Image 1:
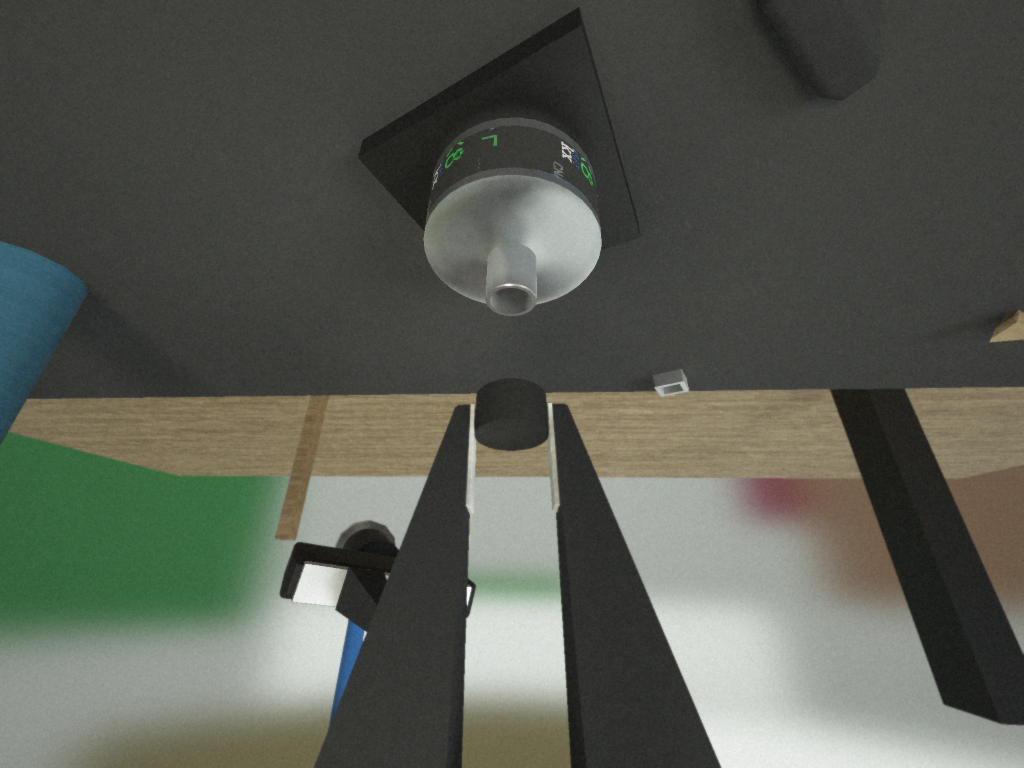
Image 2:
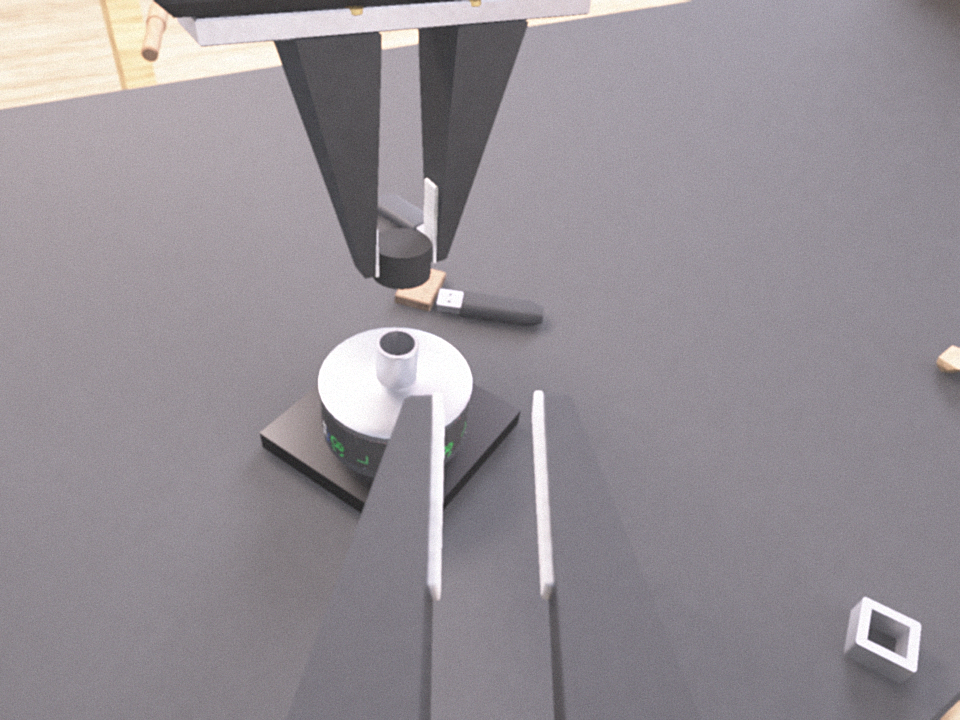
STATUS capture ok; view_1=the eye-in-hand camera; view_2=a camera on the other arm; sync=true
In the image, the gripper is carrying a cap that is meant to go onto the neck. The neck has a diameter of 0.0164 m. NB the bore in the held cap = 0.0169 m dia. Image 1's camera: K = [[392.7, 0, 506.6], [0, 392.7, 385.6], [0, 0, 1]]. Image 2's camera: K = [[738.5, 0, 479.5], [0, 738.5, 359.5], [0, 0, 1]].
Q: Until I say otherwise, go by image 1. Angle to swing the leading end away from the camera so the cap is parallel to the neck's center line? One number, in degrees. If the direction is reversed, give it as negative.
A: -7
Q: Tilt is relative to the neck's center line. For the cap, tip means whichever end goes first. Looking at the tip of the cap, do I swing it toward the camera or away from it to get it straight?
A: Toward
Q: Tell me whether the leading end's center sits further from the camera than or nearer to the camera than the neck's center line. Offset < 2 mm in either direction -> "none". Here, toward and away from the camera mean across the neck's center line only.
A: none
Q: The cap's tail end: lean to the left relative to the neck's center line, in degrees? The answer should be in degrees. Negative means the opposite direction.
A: -2
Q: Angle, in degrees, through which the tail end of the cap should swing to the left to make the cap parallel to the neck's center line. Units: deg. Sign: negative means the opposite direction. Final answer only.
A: 2
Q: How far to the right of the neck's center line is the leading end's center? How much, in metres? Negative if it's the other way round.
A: 0.001
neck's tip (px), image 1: (511, 301)
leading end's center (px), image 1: (511, 397)
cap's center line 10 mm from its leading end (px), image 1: (511, 428)
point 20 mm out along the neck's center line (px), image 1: (510, 356)
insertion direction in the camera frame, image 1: [0.02, -0.91, 0.42]
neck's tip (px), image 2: (397, 343)
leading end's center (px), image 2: (401, 274)
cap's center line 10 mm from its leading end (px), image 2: (401, 248)
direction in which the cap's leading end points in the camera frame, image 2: [-0.06, 0.79, 0.61]
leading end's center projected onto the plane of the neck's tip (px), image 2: (399, 343)
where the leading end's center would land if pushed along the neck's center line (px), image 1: (512, 302)
